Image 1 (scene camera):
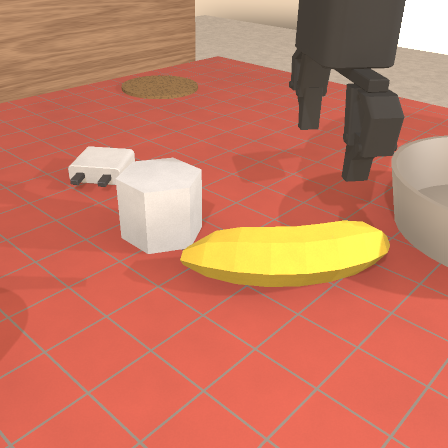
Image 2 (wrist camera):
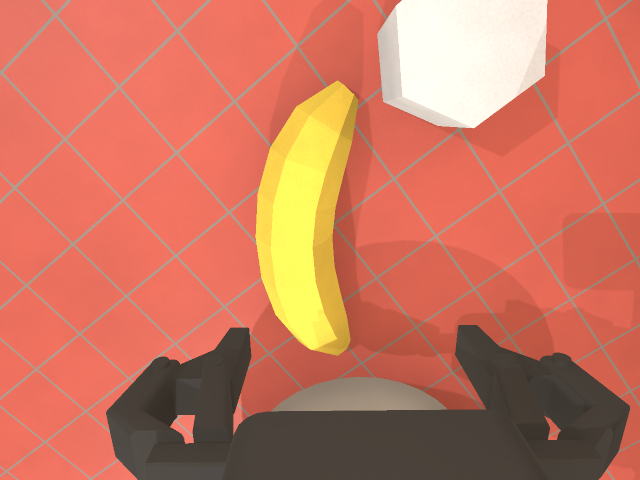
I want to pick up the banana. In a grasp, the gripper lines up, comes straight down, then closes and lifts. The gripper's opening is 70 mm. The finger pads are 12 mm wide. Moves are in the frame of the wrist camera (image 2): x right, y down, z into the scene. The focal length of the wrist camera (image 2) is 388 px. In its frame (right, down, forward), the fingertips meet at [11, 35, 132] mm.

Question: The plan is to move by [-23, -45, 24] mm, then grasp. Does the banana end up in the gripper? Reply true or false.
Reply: false

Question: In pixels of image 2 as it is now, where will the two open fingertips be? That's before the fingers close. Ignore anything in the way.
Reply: [203, 216] and [377, 213]

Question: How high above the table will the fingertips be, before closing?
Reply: 36 mm

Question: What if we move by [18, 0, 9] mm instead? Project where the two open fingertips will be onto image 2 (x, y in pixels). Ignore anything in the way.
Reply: [303, 336] and [496, 334]

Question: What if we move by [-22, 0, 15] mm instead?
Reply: [199, 332] and [383, 330]
